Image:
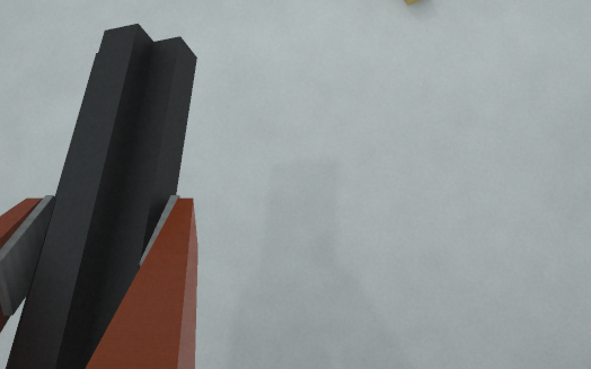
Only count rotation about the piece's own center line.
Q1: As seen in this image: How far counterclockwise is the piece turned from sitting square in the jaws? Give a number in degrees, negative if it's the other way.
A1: 16
